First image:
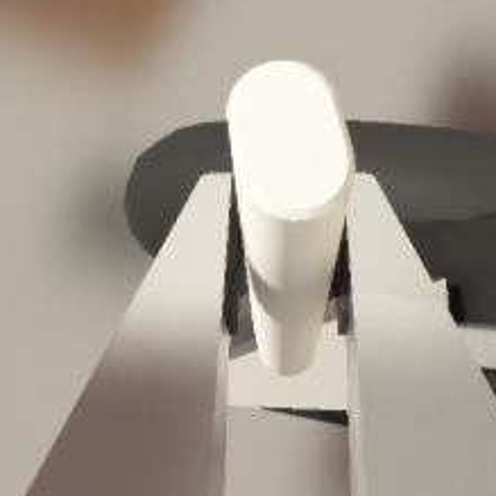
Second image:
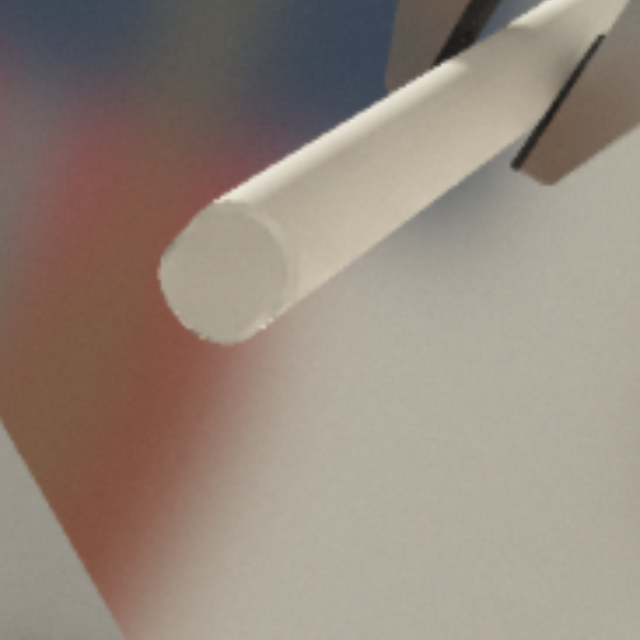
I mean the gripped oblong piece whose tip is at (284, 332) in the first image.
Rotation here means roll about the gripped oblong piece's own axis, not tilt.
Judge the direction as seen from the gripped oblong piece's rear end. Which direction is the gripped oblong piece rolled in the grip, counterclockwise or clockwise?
counterclockwise

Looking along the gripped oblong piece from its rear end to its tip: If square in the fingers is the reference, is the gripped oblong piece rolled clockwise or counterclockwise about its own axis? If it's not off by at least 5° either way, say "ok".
counterclockwise

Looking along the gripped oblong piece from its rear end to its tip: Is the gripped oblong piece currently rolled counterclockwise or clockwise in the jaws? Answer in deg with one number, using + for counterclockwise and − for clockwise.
13

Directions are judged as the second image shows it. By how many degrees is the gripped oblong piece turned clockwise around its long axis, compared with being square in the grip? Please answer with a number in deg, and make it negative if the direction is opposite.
13
